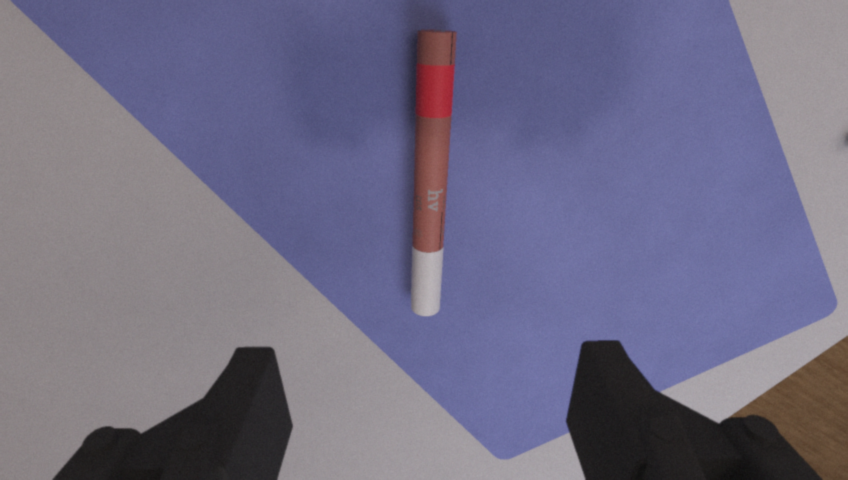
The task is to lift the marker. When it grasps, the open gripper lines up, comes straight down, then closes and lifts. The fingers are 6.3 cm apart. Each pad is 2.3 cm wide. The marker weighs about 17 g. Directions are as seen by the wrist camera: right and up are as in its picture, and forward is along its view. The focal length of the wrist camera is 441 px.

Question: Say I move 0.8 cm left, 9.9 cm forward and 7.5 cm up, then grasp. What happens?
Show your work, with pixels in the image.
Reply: Open fingertips: (336, 144) and (479, 141)
Their height above the table: 1.4 cm
Way in: clear.
The fingers overlap it by 0.2 cm from their tips.
They meet a corner or a slope.
That's too steep for friction to hold.
Answer: It slips out as the fingers close.
